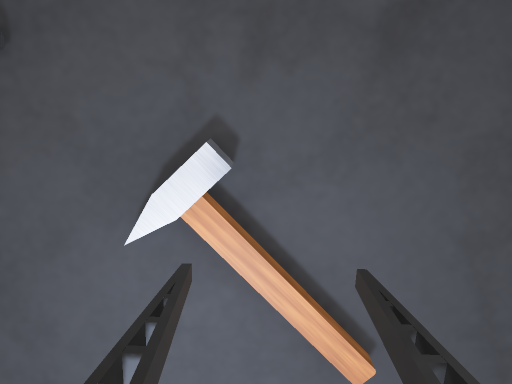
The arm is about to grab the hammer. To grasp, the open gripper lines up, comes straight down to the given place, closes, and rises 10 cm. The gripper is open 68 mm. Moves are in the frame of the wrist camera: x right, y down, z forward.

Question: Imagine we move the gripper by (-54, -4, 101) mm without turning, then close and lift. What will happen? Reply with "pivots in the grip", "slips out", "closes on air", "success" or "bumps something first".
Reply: bumps something first

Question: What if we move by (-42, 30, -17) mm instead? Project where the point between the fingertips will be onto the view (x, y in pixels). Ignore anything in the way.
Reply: (162, 365)

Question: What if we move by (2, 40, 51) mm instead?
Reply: (272, 327)
